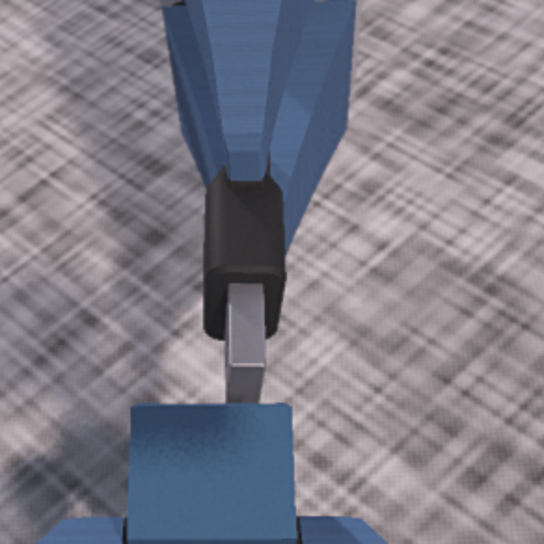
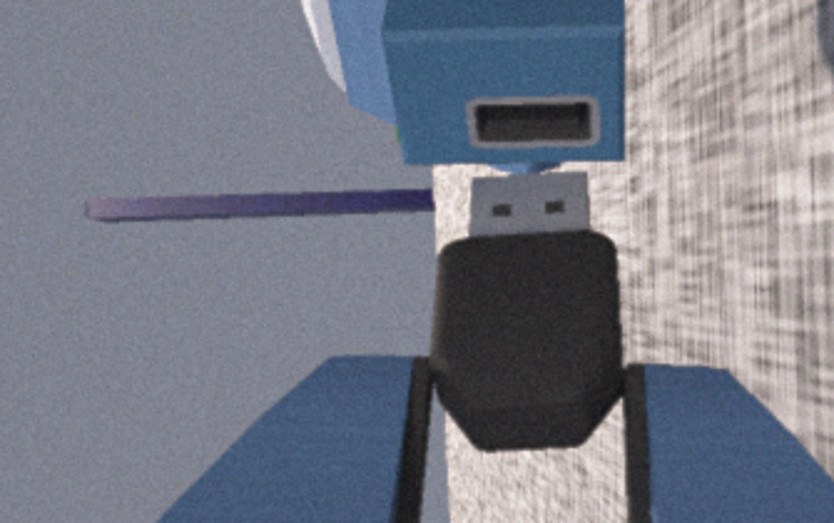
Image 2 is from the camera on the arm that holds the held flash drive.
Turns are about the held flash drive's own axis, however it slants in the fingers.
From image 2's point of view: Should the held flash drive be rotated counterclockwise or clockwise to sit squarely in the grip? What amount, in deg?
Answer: Clockwise, 7°

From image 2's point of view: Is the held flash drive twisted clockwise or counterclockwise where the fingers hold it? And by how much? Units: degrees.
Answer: Counterclockwise, 7°

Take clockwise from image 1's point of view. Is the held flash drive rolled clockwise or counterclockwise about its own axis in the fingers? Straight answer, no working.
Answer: Clockwise

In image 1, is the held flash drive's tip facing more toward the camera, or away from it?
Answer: Toward
